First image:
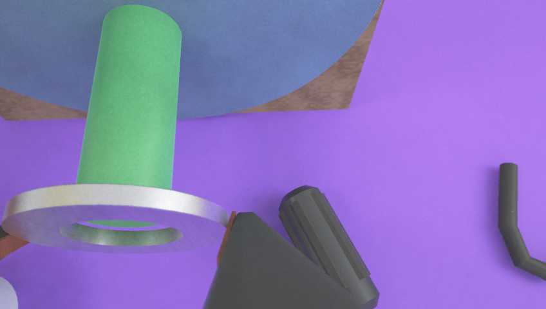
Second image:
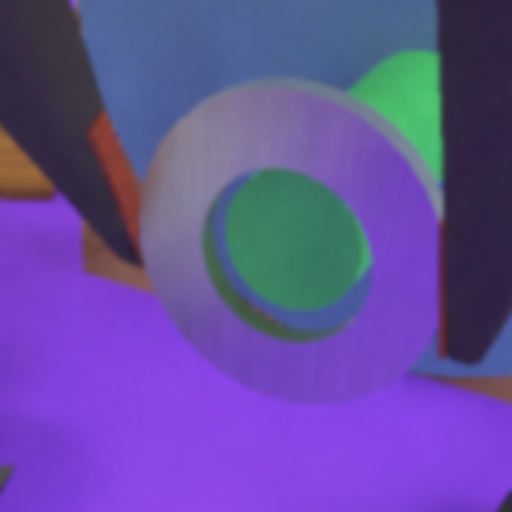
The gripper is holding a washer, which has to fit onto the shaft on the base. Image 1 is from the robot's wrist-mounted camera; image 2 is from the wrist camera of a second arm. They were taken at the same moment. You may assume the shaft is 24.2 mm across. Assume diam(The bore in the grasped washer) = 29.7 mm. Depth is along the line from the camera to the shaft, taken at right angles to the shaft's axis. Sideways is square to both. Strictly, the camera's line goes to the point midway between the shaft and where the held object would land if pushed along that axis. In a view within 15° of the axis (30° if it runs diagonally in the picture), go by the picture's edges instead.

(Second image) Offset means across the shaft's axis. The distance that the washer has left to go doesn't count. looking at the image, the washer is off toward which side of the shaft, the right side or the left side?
the right side
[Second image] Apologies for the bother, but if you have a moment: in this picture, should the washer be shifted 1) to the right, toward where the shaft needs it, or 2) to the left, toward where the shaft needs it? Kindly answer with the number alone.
2
